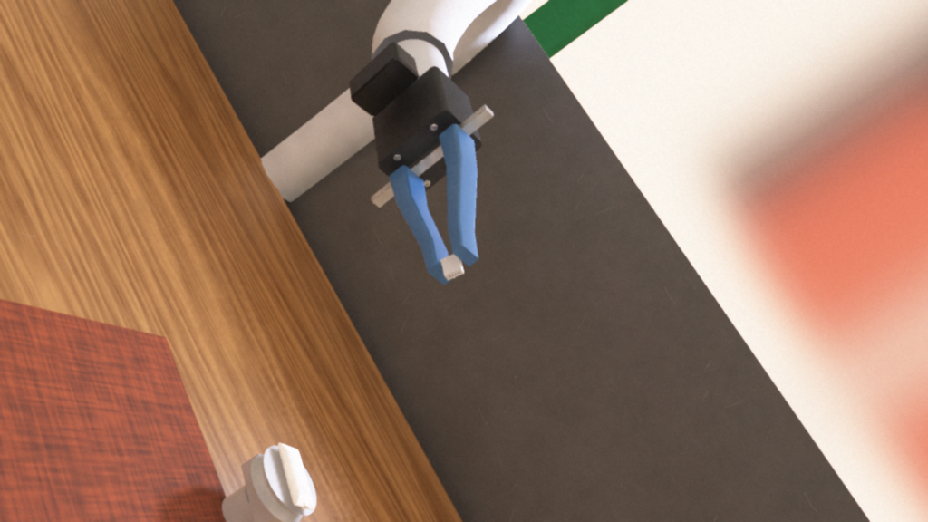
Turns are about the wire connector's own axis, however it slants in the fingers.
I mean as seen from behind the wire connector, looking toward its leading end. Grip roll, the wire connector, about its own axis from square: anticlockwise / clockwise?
Anticlockwise
